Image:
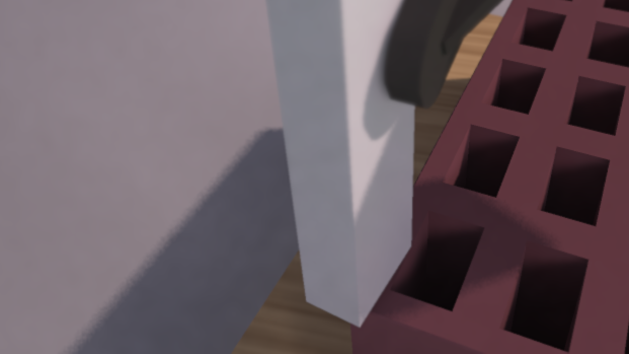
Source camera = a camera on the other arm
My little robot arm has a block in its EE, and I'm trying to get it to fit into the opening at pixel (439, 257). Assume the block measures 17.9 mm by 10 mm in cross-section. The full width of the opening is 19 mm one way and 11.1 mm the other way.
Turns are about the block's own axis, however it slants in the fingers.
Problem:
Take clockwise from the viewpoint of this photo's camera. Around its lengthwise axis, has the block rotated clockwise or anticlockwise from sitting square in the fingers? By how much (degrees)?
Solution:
5° clockwise

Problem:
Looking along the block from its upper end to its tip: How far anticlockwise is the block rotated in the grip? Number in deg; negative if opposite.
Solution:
-5
